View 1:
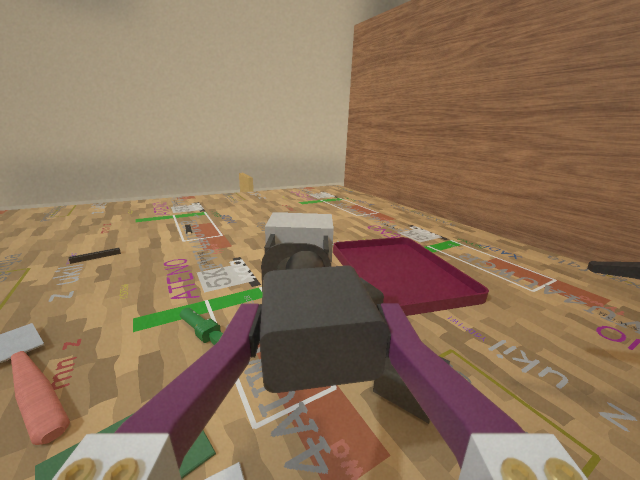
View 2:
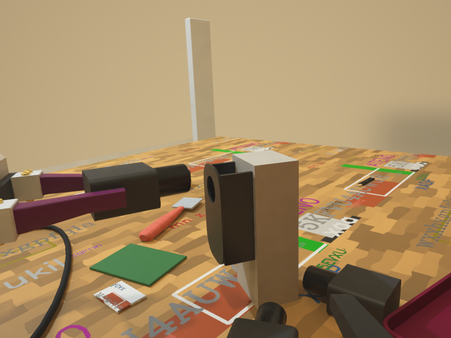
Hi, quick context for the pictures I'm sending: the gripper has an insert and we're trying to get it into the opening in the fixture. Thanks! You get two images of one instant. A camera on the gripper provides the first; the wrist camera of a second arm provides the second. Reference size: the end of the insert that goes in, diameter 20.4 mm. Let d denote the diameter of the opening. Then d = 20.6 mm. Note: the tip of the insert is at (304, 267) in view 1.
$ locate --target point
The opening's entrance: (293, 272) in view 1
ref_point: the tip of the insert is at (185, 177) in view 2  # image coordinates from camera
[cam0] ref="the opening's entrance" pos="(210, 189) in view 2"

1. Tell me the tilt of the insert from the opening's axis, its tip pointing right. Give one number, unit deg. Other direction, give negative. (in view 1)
-9

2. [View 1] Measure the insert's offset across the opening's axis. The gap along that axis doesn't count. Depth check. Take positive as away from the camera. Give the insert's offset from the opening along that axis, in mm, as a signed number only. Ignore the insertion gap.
-14.1
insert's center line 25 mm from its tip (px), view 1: (310, 293)
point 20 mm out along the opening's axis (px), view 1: (290, 289)
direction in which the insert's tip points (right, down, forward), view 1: [-0.15, -0.36, 0.92]
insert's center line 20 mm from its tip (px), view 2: (157, 182)
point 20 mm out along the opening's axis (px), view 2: (184, 193)
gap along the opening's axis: 19.9 mm
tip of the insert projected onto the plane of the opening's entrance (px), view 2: (212, 174)
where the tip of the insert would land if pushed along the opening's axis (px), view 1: (306, 252)

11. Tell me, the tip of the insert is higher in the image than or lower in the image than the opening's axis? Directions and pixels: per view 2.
higher

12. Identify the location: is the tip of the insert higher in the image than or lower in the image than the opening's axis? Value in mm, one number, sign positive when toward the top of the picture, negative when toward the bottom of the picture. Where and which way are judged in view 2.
10.6

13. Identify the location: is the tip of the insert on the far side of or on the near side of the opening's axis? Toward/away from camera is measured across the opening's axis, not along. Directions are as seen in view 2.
near side
